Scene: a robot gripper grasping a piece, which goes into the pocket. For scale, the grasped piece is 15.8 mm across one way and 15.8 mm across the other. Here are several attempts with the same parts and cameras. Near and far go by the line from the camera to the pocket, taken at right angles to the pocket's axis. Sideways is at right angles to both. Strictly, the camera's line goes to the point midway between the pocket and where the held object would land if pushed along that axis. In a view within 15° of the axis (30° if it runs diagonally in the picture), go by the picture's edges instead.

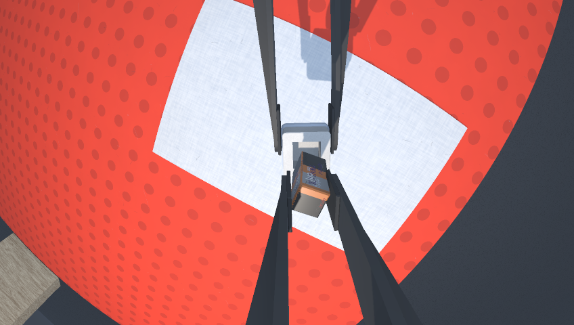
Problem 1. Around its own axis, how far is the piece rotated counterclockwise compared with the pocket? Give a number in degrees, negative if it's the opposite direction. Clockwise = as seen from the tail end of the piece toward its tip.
-21

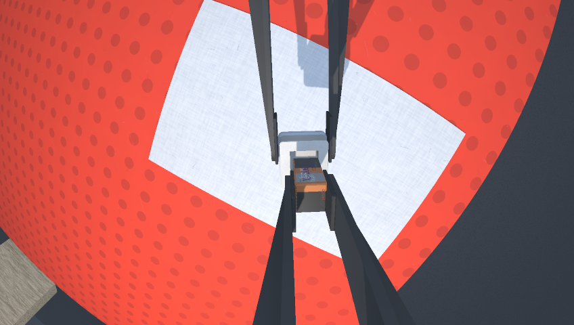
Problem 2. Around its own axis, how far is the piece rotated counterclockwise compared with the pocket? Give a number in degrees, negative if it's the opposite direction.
0

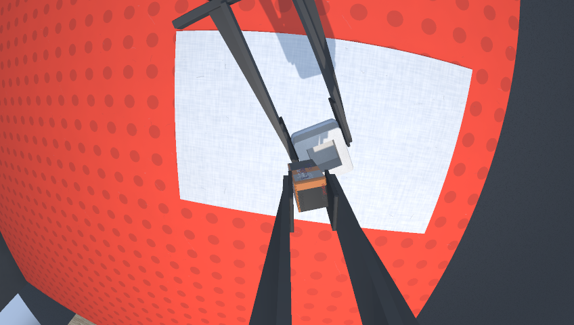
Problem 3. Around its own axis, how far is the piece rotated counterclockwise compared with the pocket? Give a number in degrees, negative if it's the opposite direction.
-12

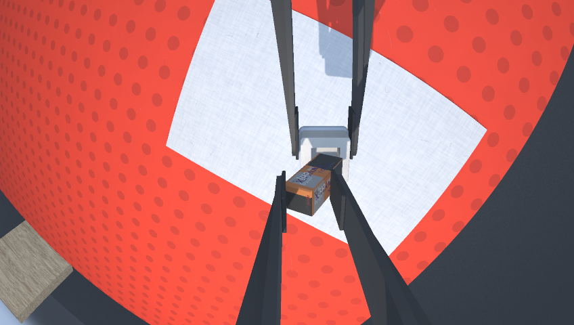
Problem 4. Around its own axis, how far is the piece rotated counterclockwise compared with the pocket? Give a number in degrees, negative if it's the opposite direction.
0

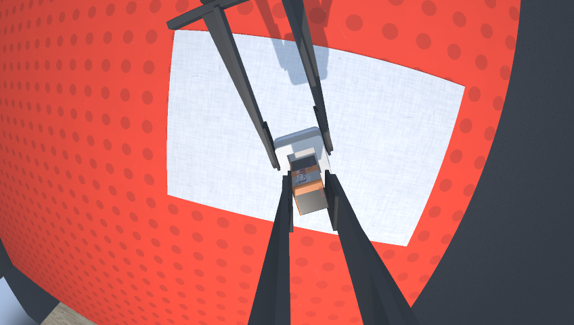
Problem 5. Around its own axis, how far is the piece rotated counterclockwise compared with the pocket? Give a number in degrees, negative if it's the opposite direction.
0

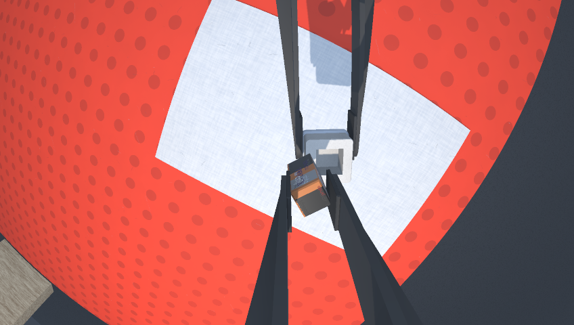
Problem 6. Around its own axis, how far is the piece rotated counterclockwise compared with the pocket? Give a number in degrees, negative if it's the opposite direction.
26

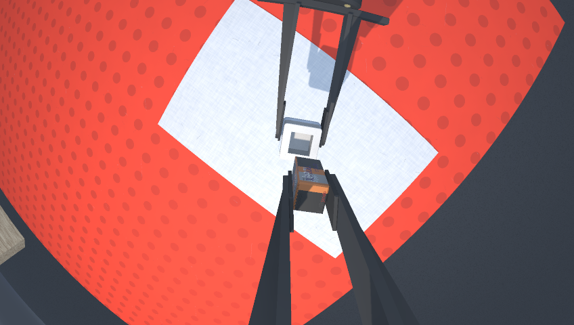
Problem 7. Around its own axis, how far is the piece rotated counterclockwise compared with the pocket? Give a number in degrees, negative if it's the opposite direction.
0

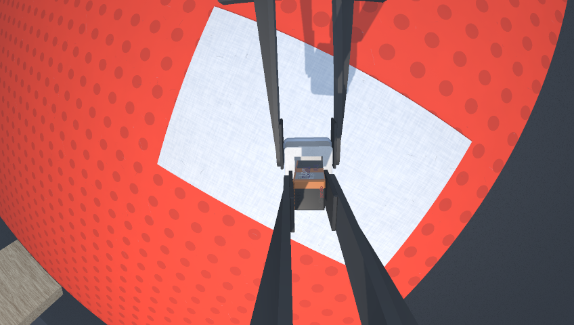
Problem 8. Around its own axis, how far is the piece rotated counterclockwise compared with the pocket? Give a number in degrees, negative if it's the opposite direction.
0
